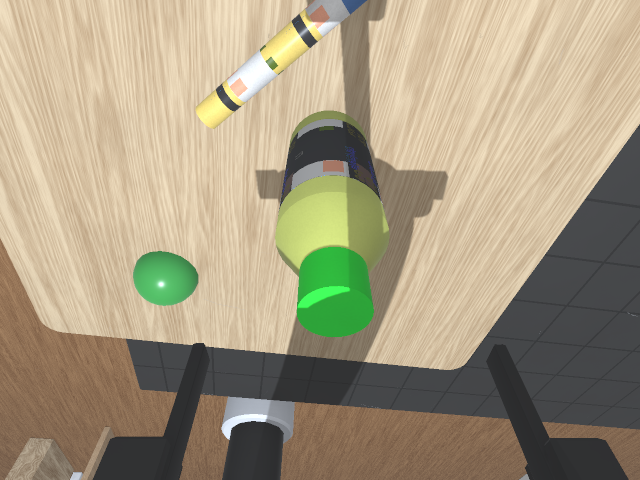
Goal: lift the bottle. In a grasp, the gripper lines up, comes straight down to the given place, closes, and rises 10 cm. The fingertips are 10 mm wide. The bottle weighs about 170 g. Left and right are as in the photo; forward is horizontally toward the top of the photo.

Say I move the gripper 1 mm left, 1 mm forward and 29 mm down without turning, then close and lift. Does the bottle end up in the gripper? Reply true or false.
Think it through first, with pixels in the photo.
Open fingertips: [223, 284] and [460, 285]
Their height above the table: 128 mm
Way in: clear.
The fingers overlap it by 13 mm from their tips.
Width at the pads: 27 mm
Once gripped, the pads press on it head-on.
Weight: about 170 g
Center of mass: [330, 196], 2 mm horizontally from the middle of where it's gripped
The pads can hold that.
Answer: true

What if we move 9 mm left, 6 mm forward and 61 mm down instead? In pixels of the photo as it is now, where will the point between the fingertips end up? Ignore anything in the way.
[321, 225]

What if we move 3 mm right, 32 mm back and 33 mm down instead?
[347, 331]

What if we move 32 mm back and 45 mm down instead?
[339, 308]
